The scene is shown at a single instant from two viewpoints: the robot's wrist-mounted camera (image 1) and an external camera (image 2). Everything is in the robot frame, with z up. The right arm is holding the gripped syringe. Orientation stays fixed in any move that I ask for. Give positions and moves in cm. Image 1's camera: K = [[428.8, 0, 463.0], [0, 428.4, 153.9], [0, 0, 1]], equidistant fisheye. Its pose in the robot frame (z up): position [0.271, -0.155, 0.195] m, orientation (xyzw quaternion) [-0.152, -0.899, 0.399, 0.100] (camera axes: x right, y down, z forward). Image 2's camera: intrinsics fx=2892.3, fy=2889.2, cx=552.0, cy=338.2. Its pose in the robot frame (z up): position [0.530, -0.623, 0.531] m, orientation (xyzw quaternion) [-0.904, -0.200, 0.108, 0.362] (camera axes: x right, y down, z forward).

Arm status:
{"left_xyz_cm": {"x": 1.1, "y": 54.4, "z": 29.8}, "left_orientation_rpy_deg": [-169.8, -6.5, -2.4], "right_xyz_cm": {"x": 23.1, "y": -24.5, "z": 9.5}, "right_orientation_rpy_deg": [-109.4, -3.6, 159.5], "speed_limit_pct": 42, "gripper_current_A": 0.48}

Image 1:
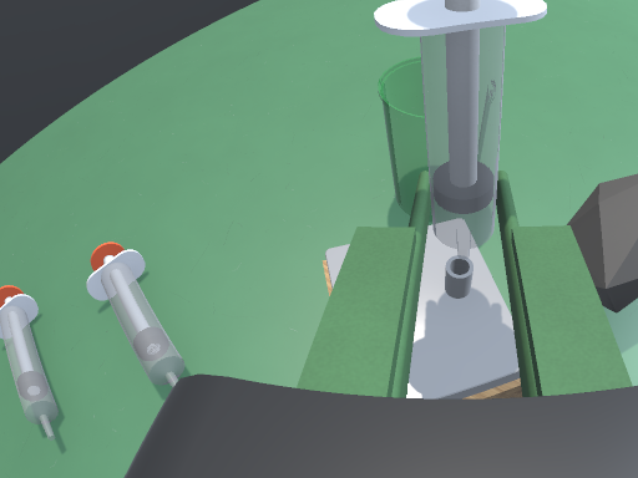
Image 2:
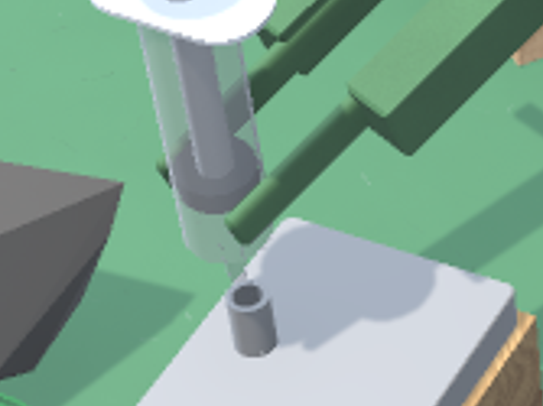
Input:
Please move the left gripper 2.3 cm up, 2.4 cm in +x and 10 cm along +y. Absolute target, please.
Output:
{"x": 3.5, "y": 64.4, "z": 32.1}
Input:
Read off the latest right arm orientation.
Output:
[-109.4, -3.6, 159.5]
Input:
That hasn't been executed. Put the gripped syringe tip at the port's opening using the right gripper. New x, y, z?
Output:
{"x": 23.2, "y": -24.5, "z": 8.9}
